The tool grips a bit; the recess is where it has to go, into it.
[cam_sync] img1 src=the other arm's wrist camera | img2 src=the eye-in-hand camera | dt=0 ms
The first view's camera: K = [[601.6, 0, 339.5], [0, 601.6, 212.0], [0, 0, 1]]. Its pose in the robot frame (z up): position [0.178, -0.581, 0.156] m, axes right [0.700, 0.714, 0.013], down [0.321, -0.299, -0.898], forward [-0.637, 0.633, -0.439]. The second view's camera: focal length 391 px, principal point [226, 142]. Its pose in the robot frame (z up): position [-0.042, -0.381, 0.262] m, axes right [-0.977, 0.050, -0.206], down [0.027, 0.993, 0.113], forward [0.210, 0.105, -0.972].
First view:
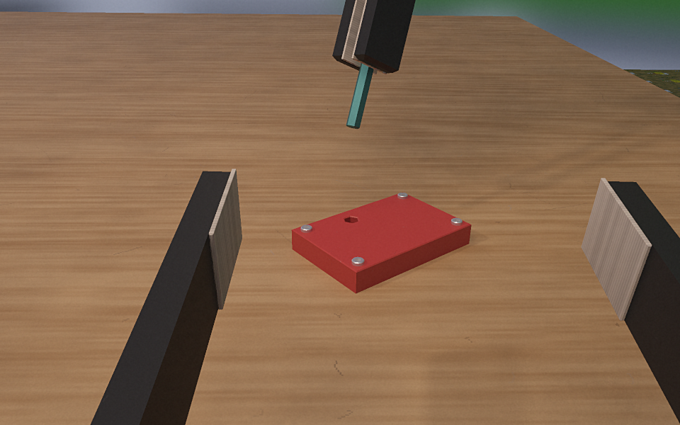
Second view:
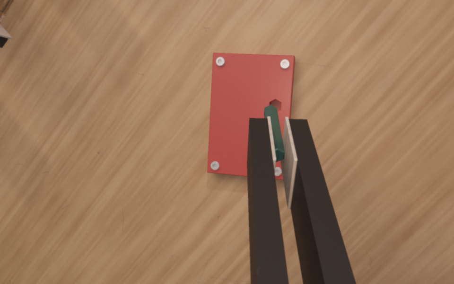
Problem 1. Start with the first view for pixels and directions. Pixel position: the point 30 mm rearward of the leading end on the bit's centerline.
[366, 68]
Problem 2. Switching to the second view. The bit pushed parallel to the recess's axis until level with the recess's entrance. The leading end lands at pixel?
[278, 107]
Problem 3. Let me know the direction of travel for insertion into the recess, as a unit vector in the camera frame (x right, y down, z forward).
[0.21, -0.11, 0.97]
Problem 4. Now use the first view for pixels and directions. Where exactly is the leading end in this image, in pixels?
[352, 127]
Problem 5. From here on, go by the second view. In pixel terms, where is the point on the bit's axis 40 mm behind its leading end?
[276, 155]
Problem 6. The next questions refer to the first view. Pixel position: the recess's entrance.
[351, 219]
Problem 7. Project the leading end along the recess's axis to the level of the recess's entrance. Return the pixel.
[350, 217]
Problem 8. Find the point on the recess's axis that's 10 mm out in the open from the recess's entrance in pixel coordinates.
[351, 202]
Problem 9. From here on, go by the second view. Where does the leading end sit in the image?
[270, 110]
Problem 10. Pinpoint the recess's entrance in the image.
[275, 105]
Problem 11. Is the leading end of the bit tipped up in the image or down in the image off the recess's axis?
up
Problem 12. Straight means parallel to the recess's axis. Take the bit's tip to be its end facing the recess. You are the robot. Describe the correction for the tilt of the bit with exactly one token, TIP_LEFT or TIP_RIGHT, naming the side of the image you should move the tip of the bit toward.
TIP_RIGHT
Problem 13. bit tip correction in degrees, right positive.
9
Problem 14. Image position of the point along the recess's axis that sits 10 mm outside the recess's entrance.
[273, 106]
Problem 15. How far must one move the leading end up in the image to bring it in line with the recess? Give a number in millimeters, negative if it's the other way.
1.1
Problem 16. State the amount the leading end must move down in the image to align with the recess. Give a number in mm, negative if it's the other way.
-1.1
